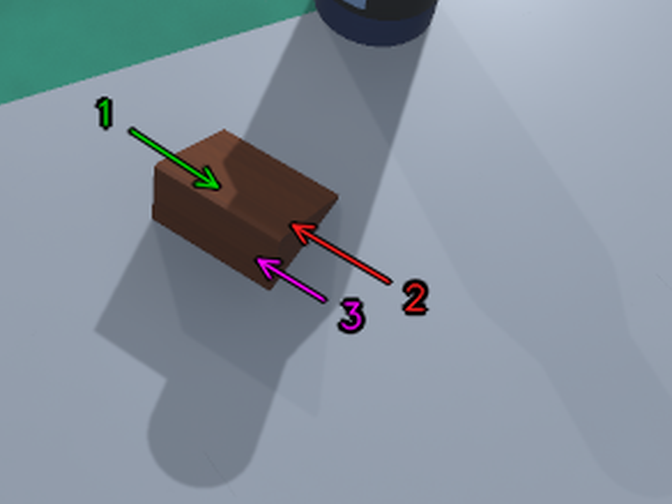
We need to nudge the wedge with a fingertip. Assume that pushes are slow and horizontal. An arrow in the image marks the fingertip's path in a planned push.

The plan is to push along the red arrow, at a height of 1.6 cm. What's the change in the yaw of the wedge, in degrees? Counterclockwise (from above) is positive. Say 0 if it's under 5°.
0

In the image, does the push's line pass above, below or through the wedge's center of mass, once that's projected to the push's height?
Through it

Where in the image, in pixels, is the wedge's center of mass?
[238, 203]

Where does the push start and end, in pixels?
From [388, 281] to [293, 225]
